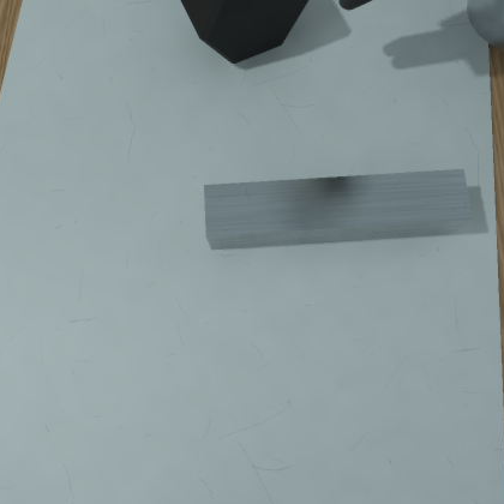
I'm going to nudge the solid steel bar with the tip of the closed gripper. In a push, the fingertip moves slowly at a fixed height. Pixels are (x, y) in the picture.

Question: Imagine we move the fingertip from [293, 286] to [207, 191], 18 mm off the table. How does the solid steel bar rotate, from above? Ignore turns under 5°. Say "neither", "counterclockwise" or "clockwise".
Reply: clockwise
